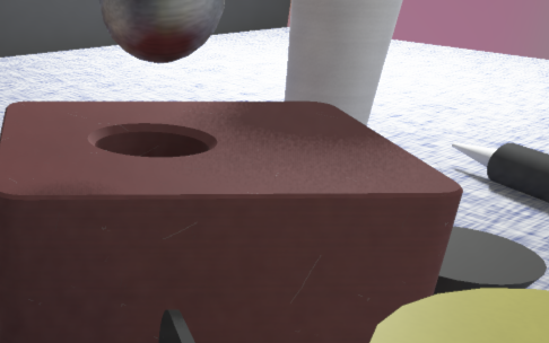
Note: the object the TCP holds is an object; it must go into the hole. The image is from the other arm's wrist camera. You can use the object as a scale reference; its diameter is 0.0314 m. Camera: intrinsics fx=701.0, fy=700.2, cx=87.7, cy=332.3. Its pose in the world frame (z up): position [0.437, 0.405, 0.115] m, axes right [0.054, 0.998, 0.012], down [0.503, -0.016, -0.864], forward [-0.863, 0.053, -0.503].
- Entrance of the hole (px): [152, 138]
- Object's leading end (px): [164, 60]
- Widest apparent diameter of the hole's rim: 115 px
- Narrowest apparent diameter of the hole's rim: 30 px
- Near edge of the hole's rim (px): [150, 154]
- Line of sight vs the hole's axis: 75°
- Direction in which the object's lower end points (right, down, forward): [0.09, 0.84, 0.53]
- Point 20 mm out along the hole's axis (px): [156, 62]
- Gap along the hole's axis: 20.7 mm
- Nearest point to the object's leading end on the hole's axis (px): [156, 59]
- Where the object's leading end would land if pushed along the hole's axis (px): [159, 140]
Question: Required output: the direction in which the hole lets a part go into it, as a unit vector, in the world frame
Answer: [0.00, 0.00, -1.00]
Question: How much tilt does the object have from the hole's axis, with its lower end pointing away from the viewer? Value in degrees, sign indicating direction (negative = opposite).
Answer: 2
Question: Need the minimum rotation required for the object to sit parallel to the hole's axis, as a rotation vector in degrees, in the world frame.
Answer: [-6, -2, 0]
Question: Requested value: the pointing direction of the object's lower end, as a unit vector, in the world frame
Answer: [-0.03, 0.10, -0.99]
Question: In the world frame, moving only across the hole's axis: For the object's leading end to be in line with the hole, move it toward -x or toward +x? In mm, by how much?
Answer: -x, 1.7 mm
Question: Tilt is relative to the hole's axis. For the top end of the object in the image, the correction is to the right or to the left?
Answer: right
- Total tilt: 6°
